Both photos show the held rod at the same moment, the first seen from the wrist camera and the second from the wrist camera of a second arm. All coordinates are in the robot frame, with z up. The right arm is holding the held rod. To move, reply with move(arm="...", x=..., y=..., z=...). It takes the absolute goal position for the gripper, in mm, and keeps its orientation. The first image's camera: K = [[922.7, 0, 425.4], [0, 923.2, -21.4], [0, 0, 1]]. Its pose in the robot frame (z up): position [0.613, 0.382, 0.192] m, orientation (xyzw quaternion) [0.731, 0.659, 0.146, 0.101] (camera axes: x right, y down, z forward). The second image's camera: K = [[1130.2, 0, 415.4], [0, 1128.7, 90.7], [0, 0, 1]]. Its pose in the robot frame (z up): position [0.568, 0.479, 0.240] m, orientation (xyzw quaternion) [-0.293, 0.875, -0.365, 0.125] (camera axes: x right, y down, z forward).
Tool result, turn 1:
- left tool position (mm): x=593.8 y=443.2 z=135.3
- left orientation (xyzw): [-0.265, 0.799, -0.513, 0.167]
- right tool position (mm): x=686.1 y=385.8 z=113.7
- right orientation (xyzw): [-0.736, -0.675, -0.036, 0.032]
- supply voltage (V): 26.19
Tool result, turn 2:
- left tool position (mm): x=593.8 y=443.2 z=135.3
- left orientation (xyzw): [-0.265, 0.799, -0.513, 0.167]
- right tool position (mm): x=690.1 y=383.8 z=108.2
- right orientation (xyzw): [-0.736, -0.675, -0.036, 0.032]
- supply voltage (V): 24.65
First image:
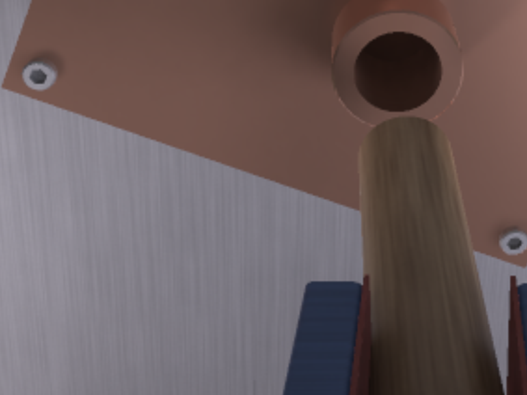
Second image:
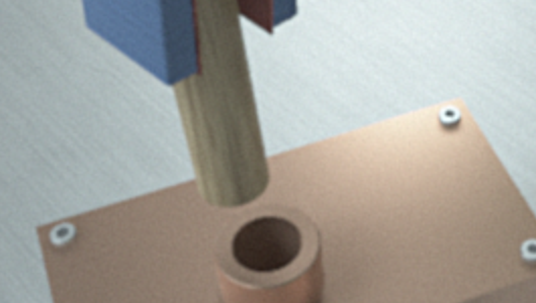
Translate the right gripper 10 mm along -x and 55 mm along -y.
move(arm="right", x=680.1, y=328.8, z=108.2)
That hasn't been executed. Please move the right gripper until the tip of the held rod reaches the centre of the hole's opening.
move(arm="right", x=682.6, y=384.2, z=93.5)
